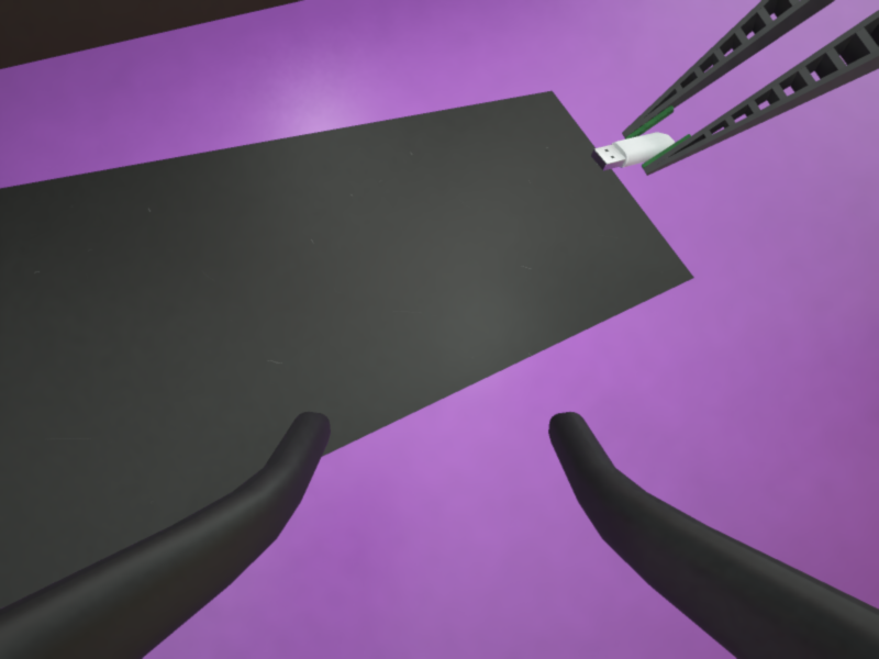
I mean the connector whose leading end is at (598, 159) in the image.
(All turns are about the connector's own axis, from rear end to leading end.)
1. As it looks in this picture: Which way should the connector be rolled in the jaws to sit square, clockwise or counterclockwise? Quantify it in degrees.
15.7 degrees clockwise
